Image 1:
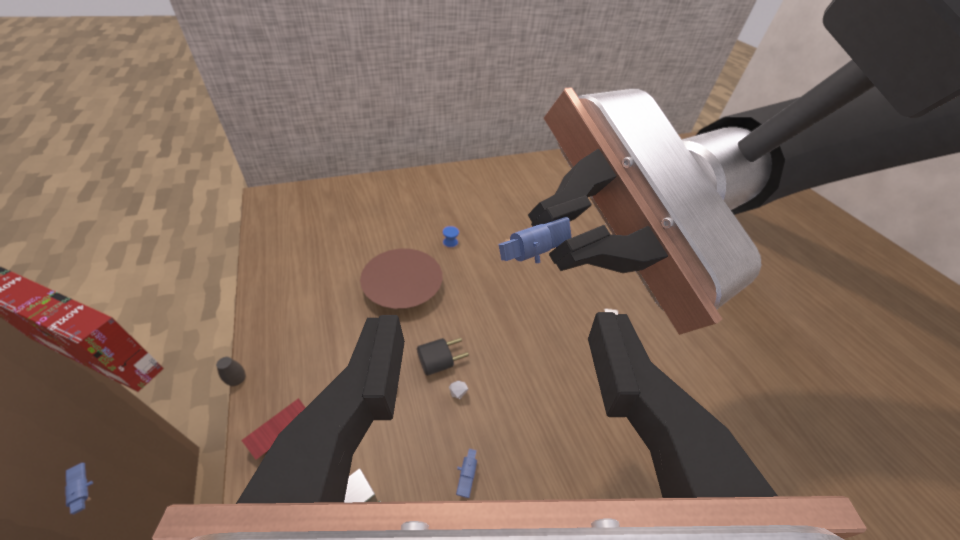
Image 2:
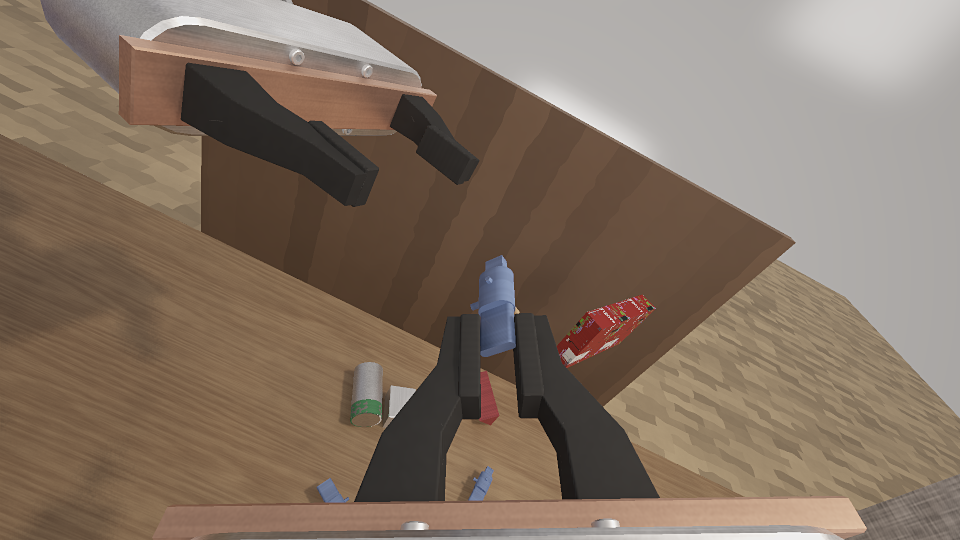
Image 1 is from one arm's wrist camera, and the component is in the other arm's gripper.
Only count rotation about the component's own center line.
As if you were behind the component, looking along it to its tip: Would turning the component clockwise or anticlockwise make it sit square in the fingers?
Clockwise
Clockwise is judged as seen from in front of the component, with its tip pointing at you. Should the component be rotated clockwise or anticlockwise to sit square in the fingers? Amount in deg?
Anticlockwise, 30.8°
